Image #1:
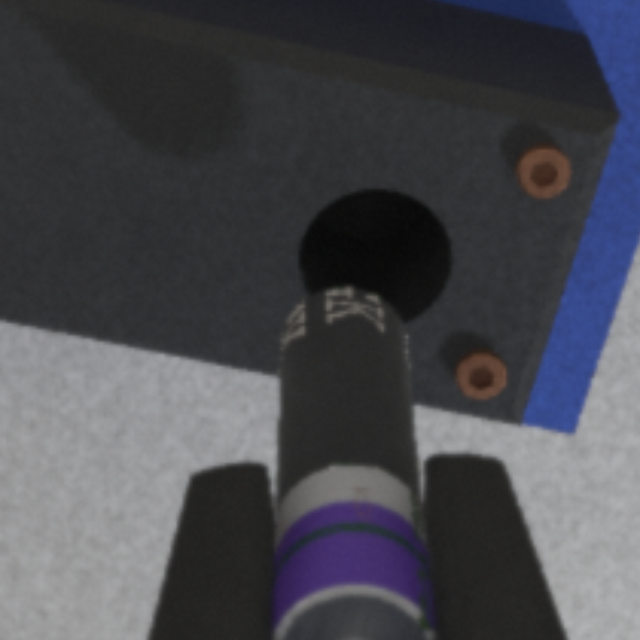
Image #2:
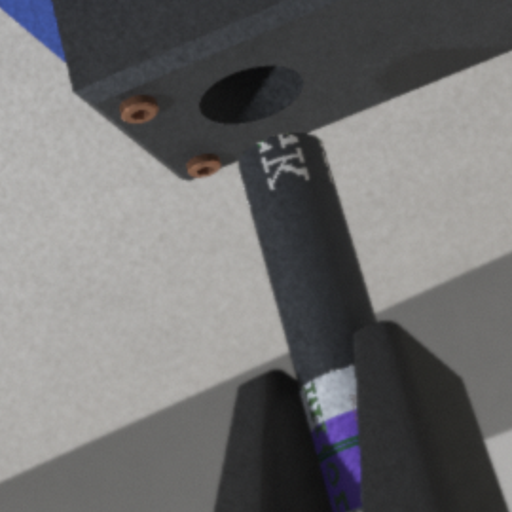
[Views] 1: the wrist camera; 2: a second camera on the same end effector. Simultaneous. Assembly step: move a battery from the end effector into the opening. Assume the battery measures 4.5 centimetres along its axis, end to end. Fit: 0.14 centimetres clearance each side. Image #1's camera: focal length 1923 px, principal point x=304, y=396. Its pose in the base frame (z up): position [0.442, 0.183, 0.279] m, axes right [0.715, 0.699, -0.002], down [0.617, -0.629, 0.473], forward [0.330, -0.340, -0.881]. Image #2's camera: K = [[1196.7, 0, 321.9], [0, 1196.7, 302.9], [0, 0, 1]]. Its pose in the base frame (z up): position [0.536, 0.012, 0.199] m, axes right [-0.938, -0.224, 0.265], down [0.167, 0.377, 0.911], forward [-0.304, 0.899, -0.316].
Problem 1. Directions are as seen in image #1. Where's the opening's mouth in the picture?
x=375, y=260

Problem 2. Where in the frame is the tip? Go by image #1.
x=343, y=343

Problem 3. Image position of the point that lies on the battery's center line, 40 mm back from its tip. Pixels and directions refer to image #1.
x=353, y=621

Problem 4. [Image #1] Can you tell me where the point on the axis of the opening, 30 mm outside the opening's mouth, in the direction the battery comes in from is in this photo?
x=387, y=428

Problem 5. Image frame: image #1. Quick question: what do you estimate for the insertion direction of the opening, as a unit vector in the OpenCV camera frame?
[0.00, -0.47, 0.88]

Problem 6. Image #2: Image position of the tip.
x=279, y=153

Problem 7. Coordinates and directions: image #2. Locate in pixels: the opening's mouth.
x=251, y=95

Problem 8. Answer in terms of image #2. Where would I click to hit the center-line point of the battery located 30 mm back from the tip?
x=348, y=389

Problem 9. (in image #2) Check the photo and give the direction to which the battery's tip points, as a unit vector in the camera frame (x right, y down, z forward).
[-0.26, -0.91, 0.32]

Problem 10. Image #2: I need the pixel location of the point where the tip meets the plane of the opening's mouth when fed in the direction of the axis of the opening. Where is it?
x=258, y=78

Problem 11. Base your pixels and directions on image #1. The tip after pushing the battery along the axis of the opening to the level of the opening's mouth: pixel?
x=341, y=289

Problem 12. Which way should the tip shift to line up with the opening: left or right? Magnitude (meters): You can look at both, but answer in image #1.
Right, 0.0031 m

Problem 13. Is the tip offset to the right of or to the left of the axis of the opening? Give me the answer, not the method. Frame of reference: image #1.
Left

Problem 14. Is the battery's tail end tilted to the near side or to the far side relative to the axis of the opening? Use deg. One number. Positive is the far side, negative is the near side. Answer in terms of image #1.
0

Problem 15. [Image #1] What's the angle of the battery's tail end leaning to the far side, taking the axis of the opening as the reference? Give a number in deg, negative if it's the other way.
0

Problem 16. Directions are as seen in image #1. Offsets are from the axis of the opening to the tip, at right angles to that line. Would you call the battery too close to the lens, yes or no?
No

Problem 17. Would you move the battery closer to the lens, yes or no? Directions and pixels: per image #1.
Yes

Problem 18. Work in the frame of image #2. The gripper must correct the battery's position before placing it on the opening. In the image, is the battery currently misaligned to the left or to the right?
To the right

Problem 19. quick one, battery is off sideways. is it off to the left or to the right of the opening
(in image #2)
to the right
